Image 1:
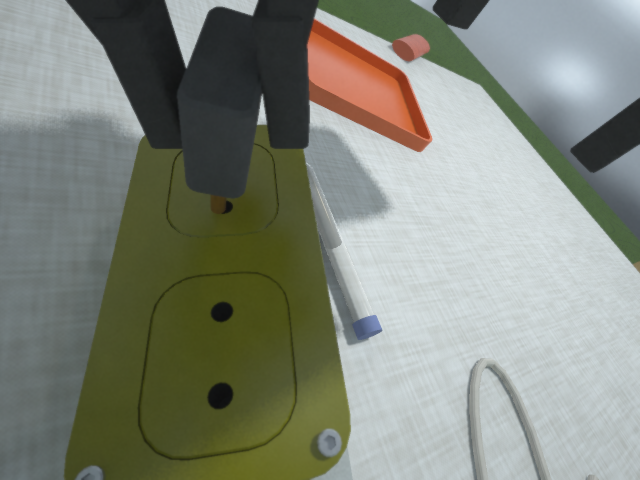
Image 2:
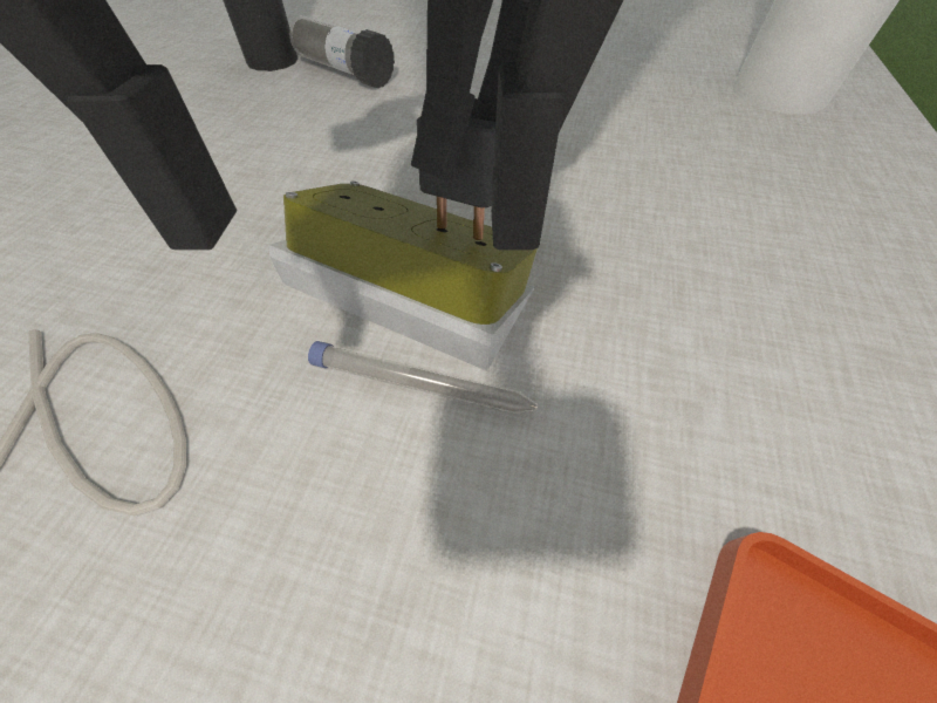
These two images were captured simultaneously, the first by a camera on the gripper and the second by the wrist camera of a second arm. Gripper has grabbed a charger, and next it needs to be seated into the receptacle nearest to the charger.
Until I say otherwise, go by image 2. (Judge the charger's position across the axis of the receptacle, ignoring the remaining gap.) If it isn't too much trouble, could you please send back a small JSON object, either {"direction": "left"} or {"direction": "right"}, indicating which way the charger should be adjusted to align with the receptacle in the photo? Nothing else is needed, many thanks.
{"direction": "right"}
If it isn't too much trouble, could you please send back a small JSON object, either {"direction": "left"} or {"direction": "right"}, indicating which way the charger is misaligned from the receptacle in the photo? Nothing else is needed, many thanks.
{"direction": "left"}
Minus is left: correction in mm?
1.0 mm
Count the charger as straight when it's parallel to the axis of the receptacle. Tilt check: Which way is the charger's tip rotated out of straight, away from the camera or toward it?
The tip is rotated 6.2° away from the camera.
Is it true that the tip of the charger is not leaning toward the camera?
Yes
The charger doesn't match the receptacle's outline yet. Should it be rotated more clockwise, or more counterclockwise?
It should be rotated more counterclockwise.
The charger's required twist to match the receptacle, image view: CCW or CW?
CCW
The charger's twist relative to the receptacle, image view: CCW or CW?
CW
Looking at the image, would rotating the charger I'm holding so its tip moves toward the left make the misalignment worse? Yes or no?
No
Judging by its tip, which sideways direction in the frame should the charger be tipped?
Left
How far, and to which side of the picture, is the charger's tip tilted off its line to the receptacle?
9.2° to the right
